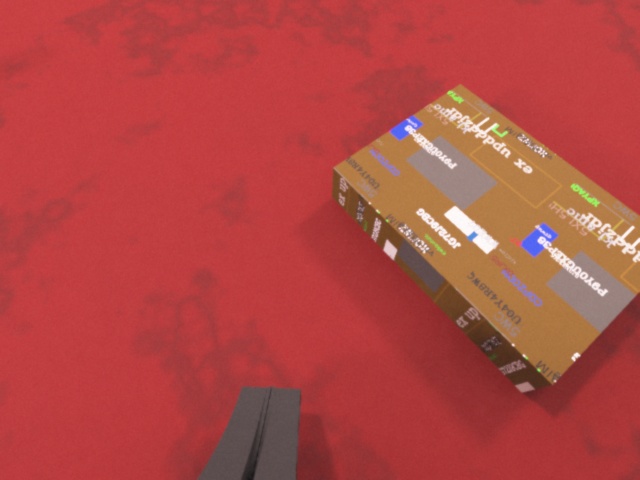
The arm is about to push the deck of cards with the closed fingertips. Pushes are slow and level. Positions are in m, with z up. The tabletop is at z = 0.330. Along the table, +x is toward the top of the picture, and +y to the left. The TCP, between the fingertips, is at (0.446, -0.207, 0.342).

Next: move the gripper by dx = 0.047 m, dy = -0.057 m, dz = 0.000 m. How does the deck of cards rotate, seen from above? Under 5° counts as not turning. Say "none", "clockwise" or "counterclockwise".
none
